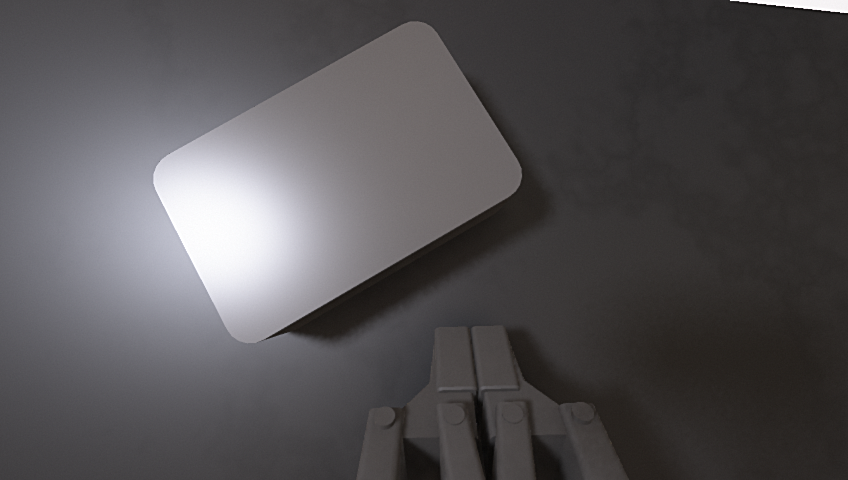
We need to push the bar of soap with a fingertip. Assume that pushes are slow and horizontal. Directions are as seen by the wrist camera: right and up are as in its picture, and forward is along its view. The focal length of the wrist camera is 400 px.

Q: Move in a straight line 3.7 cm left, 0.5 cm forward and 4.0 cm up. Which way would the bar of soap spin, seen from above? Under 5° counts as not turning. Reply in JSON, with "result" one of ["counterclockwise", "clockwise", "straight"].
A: {"result": "clockwise"}

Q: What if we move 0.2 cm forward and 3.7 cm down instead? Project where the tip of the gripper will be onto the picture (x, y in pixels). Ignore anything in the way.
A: (468, 474)
